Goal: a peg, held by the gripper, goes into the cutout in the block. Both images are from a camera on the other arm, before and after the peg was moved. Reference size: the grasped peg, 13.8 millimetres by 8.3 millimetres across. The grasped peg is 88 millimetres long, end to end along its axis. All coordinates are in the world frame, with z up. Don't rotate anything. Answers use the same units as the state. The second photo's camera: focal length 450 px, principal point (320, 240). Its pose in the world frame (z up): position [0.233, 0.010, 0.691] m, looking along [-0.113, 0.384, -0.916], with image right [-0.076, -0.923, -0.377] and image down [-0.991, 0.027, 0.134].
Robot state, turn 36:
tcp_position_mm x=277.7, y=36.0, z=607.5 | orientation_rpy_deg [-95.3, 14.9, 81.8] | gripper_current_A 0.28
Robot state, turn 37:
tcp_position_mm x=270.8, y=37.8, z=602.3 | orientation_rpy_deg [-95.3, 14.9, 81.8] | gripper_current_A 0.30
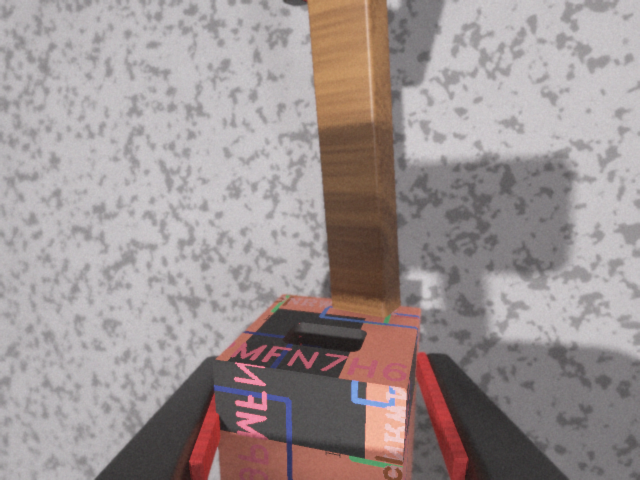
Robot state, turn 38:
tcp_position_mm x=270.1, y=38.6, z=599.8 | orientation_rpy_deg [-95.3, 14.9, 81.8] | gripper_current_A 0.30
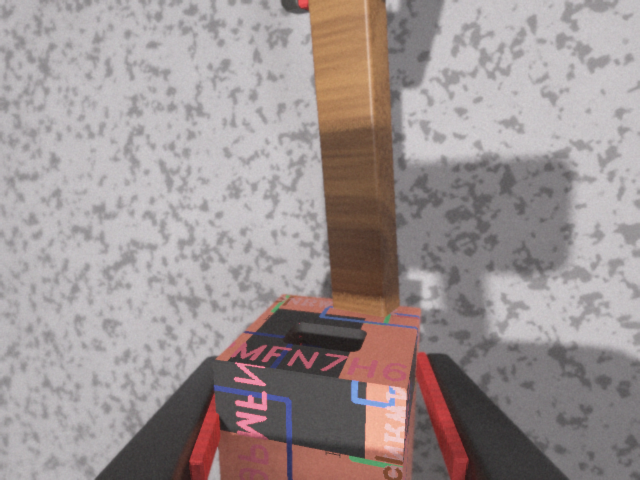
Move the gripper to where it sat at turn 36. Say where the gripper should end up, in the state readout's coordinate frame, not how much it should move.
x=277.7, y=36.0, z=607.5

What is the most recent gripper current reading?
0.30 A
